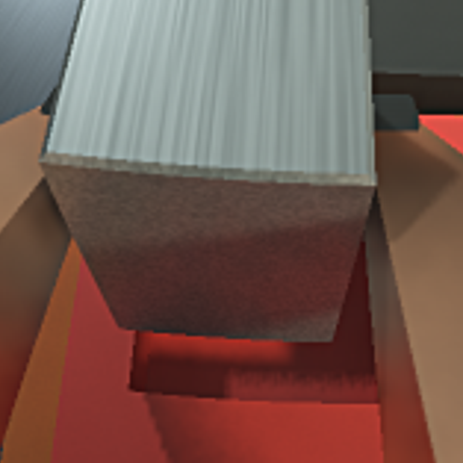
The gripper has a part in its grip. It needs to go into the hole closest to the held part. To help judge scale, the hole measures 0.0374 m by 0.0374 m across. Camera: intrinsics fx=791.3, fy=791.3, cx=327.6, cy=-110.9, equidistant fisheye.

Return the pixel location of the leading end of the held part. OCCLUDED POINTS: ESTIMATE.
(230, 246)
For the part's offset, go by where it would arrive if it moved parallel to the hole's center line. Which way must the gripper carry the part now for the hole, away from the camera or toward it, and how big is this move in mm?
Toward the camera, 5 mm.
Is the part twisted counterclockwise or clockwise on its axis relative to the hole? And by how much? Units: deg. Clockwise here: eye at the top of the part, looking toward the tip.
0 degrees
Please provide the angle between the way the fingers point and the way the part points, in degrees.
59 degrees
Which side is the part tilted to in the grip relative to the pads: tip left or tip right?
left
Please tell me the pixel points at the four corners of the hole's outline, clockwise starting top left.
(155, 173), (381, 184), (390, 403), (128, 390)
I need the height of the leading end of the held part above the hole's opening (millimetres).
4 mm
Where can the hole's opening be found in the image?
(263, 285)
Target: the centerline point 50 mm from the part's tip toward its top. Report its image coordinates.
(218, 50)
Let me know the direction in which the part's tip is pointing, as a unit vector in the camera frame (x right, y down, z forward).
[-0.07, 0.75, 0.65]
